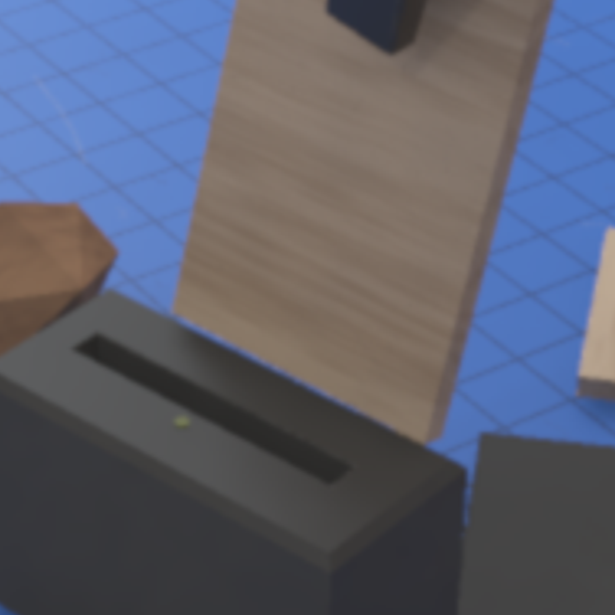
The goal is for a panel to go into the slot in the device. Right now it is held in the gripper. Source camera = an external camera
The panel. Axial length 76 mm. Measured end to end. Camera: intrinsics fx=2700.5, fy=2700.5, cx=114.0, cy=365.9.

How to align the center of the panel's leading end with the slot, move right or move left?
left
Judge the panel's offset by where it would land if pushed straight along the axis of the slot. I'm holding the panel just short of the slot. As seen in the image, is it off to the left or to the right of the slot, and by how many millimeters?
To the right, 12.7 mm
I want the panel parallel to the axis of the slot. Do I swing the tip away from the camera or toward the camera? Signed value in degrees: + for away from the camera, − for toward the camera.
12
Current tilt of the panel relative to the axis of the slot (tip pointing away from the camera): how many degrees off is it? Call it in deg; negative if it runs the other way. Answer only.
-12
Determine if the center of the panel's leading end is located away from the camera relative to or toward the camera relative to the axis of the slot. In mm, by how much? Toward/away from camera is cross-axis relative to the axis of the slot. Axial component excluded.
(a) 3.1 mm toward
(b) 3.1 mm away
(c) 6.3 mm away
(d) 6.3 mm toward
c
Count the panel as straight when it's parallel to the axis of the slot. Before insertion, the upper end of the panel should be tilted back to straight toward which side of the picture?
Left
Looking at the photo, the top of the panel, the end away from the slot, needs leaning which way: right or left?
left
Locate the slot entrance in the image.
(209, 405)
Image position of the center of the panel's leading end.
(302, 374)
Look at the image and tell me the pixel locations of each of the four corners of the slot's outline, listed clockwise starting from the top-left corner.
(72, 348), (97, 332), (355, 465), (330, 484)
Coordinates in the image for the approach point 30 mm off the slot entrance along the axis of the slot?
(209, 220)
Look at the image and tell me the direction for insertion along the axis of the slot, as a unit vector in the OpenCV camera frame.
[0.02, 0.81, 0.58]
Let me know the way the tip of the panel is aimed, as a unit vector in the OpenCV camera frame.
[-0.18, 0.90, 0.41]
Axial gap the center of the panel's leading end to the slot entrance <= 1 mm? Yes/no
yes
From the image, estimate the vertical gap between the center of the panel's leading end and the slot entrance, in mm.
0.9 mm
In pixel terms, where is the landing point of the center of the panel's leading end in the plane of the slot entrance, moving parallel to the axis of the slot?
(302, 380)
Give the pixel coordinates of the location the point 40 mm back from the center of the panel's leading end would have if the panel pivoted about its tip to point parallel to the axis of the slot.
(309, 124)
